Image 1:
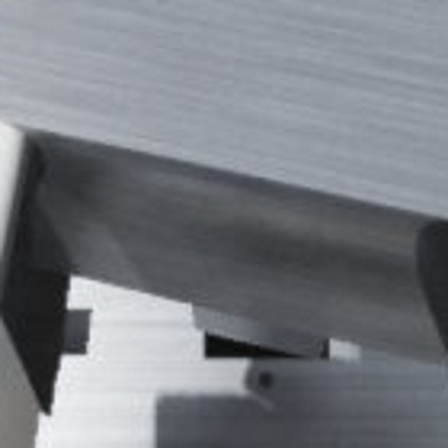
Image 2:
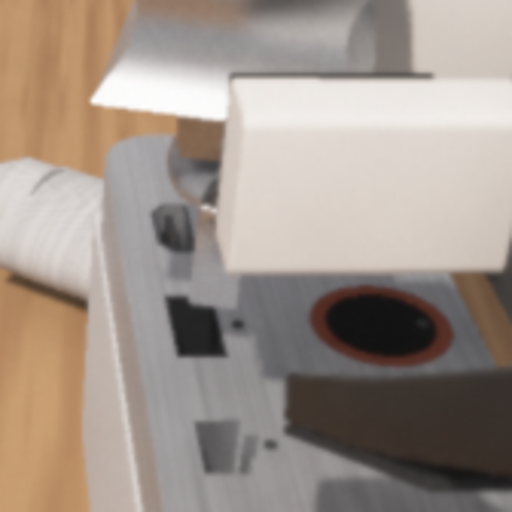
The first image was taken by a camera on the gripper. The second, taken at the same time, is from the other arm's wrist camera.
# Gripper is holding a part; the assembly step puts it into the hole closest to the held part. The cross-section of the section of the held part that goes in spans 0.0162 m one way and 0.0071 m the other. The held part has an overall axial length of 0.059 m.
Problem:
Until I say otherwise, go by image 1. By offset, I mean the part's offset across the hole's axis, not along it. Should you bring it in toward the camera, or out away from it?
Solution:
Out away from it
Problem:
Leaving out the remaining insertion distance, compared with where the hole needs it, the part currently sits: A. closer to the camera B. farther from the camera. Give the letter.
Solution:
A
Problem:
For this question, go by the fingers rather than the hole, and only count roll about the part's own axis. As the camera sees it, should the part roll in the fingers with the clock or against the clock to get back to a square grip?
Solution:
against the clock
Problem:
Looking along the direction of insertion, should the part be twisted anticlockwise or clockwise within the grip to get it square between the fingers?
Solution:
anticlockwise
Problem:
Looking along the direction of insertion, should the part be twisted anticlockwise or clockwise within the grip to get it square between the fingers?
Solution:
anticlockwise
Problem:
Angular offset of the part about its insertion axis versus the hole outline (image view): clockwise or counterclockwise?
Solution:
clockwise
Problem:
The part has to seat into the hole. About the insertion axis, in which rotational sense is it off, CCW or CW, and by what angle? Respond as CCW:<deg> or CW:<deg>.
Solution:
CW:15
